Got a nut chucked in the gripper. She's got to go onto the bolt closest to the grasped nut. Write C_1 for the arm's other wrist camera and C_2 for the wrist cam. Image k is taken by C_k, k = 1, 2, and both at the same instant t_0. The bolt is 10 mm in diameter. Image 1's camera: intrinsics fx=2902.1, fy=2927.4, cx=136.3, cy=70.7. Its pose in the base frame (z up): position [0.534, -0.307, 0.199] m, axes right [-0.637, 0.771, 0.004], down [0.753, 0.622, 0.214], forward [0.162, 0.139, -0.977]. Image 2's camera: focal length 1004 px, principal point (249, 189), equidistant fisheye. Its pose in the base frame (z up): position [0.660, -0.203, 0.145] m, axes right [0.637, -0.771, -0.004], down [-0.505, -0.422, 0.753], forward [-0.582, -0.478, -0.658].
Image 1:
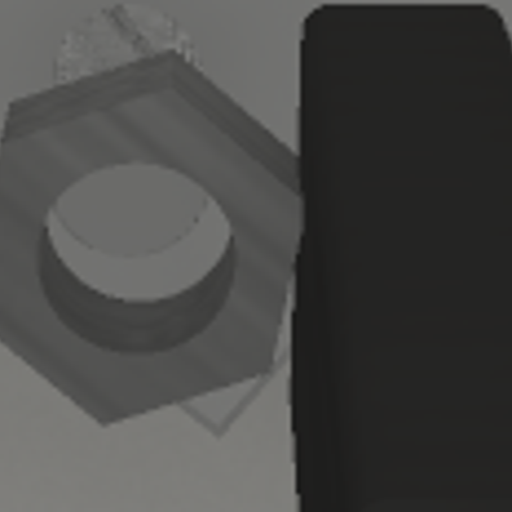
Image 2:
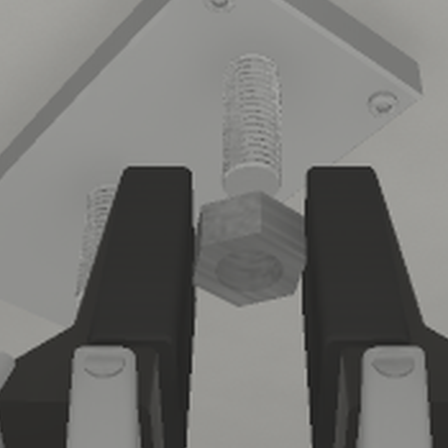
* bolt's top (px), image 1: (129, 177)
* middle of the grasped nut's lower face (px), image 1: (139, 210)
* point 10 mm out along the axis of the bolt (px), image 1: (129, 224)
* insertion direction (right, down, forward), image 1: [0.00, -0.21, 0.98]
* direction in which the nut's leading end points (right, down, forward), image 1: [0.02, -0.25, 0.97]
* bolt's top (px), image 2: (251, 185)
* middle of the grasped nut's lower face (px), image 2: (248, 228)
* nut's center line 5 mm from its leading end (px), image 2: (248, 253)
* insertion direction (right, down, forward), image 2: [0.00, -0.75, 0.66]
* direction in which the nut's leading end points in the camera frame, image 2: [-0.02, -0.73, 0.68]
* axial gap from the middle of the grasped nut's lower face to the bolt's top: 9 mm
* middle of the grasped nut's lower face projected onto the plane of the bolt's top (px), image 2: (248, 186)
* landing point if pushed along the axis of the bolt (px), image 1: (139, 170)

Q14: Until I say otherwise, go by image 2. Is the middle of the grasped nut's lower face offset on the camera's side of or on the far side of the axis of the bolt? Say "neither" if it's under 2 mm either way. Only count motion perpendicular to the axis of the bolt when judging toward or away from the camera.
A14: neither

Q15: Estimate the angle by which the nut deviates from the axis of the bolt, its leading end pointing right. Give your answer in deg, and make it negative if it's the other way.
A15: -1

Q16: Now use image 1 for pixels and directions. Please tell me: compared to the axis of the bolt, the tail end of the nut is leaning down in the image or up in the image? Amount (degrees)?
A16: down, 2°
